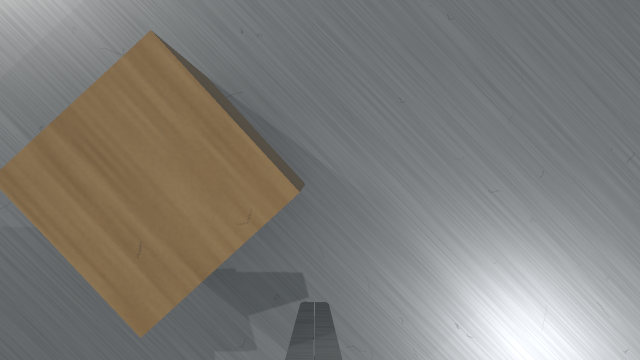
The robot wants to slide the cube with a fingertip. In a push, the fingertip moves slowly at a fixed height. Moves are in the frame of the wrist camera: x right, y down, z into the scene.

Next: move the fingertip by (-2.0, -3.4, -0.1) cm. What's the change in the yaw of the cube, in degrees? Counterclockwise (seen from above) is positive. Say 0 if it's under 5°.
14

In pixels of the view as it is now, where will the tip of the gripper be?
(245, 190)

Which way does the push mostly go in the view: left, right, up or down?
up

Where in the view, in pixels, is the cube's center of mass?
(180, 182)

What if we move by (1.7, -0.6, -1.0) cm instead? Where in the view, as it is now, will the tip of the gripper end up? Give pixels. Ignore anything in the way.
(377, 296)

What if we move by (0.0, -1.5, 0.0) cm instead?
(314, 256)

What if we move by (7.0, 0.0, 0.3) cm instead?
(548, 305)
